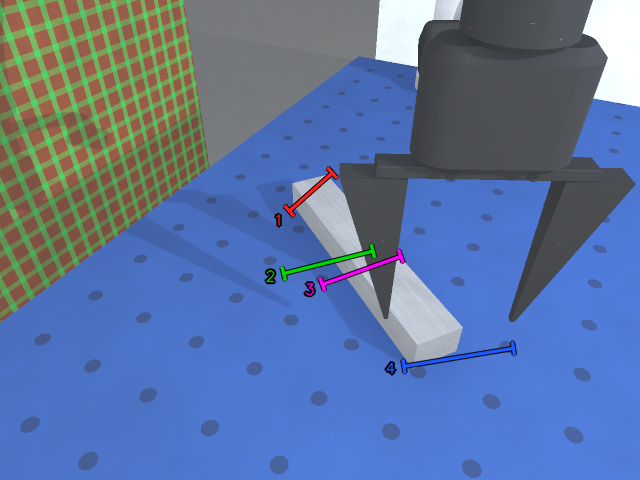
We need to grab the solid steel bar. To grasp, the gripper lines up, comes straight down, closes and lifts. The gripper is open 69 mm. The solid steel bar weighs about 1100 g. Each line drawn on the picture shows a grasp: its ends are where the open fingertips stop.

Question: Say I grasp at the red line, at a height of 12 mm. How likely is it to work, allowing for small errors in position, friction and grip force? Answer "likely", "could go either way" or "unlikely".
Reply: unlikely
